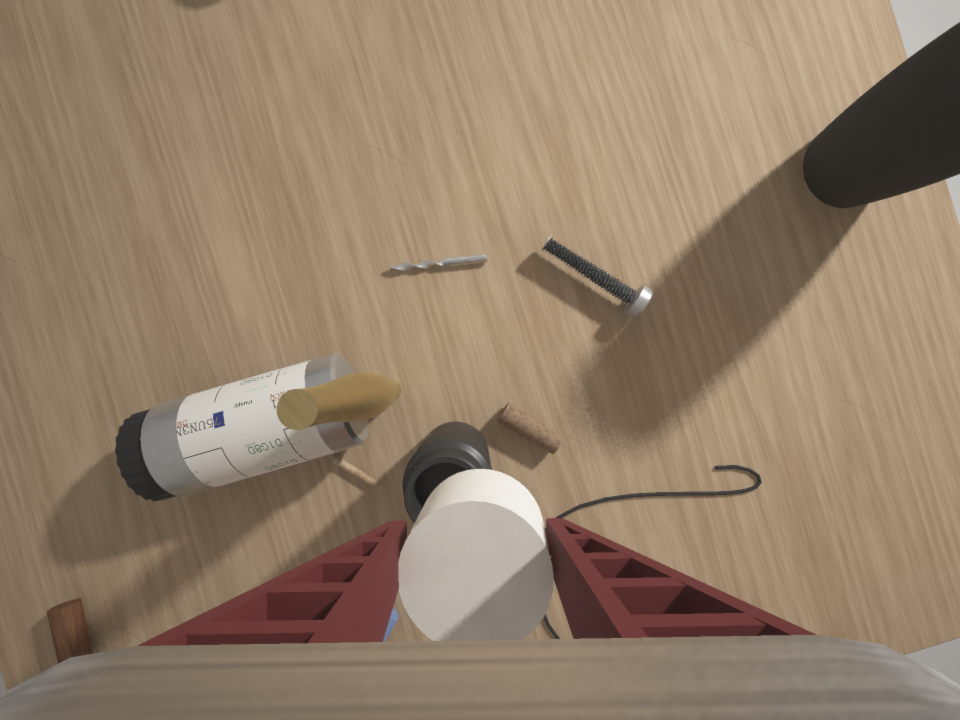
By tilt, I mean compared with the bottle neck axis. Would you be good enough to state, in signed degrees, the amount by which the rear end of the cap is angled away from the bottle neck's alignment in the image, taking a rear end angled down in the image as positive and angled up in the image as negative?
+3.2°

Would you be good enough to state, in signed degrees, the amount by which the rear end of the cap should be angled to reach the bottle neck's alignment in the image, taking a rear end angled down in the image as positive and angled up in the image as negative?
-3.2°

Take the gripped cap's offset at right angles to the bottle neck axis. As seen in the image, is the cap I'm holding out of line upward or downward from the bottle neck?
upward

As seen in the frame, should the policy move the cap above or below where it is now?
Below

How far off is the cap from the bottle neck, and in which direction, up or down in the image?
0.9 mm up

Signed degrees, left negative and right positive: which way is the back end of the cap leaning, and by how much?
-3.9°

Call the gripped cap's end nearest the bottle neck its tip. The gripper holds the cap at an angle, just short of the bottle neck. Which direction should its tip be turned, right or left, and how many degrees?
Left, 3.9 degrees

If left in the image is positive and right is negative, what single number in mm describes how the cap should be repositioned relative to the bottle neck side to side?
+13.4 mm
